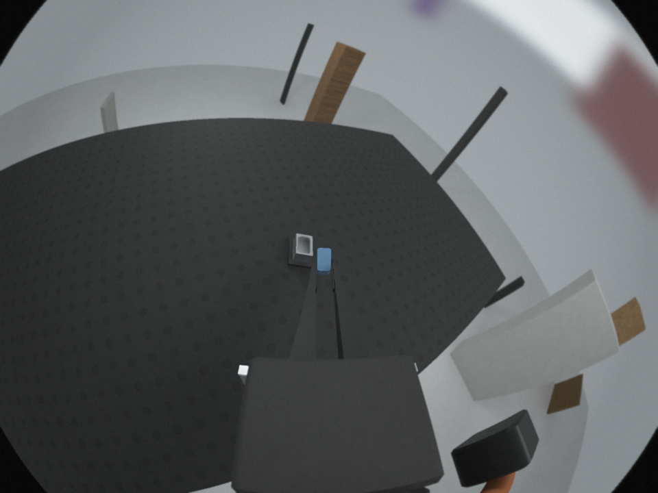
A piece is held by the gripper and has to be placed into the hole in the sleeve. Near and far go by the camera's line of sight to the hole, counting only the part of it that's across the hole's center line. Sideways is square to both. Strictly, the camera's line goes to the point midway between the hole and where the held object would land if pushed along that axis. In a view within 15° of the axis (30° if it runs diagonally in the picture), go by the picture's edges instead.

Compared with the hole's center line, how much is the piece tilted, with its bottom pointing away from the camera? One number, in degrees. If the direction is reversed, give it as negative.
27
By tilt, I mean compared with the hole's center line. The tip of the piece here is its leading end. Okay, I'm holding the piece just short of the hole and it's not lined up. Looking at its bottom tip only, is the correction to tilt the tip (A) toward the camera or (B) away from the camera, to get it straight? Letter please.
A
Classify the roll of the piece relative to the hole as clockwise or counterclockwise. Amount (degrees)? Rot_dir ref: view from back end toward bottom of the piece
counterclockwise, 1 deg
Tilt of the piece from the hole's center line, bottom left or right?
right
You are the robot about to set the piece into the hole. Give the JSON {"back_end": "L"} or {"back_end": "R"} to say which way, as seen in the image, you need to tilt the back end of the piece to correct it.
{"back_end": "R"}
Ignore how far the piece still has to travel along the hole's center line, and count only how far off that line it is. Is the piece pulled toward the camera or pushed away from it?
pulled
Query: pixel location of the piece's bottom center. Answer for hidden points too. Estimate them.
[323, 264]
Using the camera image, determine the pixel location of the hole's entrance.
[304, 244]
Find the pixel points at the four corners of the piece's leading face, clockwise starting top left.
[316, 253], [329, 253], [329, 274], [316, 274]
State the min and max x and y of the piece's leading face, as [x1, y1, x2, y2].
[316, 253, 329, 274]
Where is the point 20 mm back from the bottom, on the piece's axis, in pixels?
[324, 259]
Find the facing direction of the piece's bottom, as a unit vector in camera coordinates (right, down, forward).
[-0.07, 0.26, 0.96]
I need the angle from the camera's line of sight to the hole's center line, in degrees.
39 deg
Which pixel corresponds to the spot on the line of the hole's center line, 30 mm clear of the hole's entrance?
[313, 226]
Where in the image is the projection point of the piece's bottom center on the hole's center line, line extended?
[312, 229]
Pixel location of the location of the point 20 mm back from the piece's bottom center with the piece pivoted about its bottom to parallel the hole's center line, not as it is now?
[331, 252]
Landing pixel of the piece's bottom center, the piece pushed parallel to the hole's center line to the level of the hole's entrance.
[313, 277]
